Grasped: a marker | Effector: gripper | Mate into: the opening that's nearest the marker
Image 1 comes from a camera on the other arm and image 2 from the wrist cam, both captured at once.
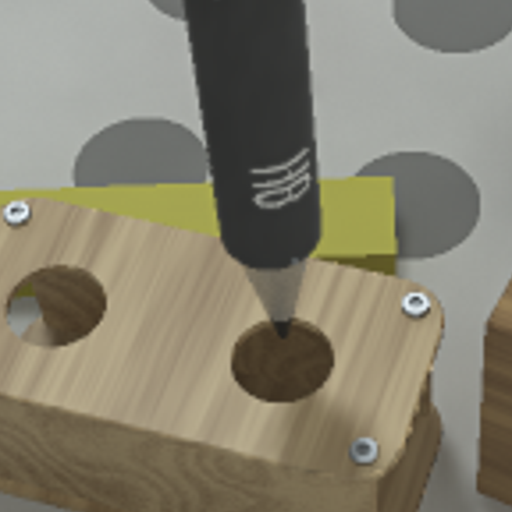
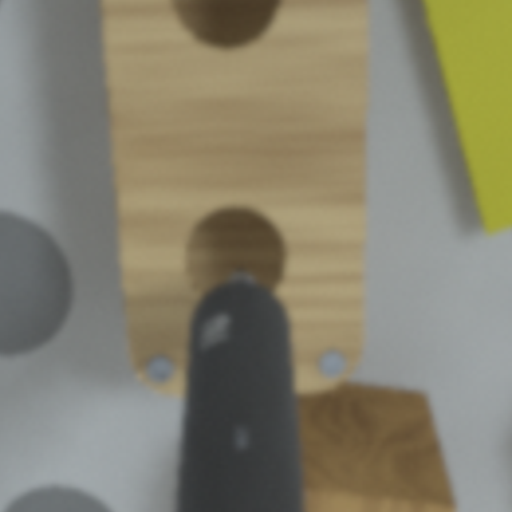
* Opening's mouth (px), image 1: (282, 359)
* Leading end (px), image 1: (283, 335)
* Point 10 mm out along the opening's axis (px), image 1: (278, 324)
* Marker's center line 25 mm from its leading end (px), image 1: (272, 240)
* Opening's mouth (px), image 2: (235, 259)
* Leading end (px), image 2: (240, 273)
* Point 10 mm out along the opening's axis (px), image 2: (235, 278)
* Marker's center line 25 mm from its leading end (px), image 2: (240, 325)
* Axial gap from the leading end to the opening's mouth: 6 mm
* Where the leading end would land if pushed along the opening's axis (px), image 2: (240, 261)
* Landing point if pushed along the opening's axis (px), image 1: (286, 356)
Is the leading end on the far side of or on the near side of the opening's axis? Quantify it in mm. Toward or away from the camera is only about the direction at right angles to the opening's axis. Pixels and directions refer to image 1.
1 mm to the far side
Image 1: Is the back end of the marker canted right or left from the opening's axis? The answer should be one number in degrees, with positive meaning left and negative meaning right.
0.0
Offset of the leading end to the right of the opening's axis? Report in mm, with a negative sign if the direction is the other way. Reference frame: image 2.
1
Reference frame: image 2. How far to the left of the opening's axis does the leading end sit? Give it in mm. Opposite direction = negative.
-1
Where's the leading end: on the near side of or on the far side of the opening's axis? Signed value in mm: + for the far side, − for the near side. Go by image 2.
0
